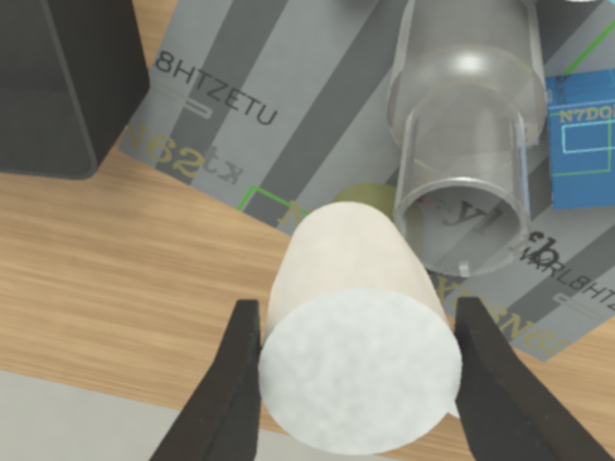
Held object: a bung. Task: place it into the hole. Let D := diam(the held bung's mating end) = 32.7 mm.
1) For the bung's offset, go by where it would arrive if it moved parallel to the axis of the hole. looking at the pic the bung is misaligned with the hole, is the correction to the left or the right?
to the right

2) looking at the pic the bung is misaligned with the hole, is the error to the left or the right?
to the left

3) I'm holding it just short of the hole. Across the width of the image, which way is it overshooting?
To the left.

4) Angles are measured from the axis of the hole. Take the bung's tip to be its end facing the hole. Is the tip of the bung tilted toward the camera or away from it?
away

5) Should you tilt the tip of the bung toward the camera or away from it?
toward

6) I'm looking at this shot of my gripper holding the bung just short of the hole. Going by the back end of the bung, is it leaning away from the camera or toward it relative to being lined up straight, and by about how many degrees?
Toward the camera, 19°

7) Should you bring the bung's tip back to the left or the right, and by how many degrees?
The right, 11°

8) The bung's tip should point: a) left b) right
b

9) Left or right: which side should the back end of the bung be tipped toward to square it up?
Left

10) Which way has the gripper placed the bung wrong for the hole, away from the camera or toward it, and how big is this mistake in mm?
Toward the camera, 20 mm.

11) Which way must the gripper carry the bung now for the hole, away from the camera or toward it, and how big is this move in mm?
Away from the camera, 20 mm.
